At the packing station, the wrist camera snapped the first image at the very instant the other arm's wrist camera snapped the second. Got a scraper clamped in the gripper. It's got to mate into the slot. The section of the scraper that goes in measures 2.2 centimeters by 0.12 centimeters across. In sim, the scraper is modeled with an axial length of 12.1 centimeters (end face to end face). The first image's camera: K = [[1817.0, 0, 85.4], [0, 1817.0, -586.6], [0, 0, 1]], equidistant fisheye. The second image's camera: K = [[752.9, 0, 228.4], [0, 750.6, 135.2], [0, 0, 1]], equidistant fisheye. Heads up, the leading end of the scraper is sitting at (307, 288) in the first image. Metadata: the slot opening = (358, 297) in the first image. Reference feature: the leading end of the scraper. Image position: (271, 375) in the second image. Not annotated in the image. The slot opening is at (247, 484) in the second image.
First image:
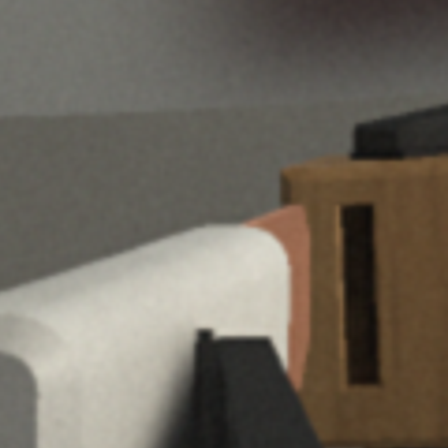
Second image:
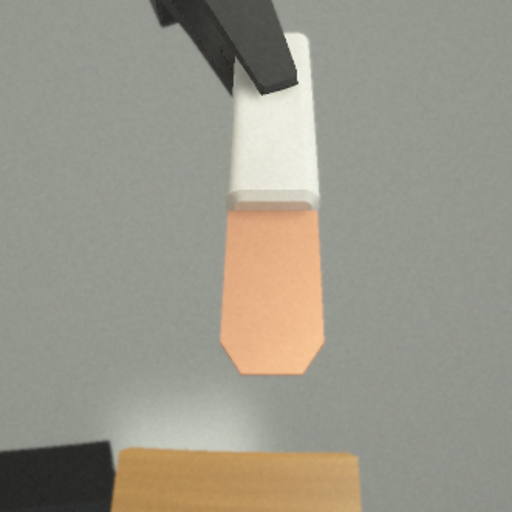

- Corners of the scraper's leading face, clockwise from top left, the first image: (305, 238), (310, 238), (309, 339), (304, 339)
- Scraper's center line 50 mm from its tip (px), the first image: (223, 346)
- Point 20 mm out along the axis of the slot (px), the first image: (334, 317)
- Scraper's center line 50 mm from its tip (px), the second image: (272, 202)
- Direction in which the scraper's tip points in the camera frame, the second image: [-0.04, 0.65, -0.76]
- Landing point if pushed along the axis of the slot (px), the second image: (271, 489)
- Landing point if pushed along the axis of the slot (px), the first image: (342, 265)
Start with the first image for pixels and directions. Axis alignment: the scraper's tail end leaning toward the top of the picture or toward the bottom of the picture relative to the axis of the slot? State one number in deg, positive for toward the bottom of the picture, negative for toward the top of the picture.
-1
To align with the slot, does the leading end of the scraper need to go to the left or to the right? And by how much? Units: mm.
Right, 2 mm
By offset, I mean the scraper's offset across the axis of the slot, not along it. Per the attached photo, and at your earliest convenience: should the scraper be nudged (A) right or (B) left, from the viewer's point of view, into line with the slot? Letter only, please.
A
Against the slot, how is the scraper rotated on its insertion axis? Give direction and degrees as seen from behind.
Clockwise 2°
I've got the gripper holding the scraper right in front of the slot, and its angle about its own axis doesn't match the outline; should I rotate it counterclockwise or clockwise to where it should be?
Rotate it 2° counterclockwise.
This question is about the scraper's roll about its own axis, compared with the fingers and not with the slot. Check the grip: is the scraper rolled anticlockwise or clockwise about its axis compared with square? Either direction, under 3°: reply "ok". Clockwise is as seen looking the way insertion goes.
ok
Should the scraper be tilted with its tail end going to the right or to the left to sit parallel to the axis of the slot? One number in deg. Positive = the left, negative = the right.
1
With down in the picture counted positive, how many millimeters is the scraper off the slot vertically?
-4 mm
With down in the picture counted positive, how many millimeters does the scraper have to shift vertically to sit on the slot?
4 mm
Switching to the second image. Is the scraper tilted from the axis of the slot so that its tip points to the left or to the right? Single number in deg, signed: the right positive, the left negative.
-1
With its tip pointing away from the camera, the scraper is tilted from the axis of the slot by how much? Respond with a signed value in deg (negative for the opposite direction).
1
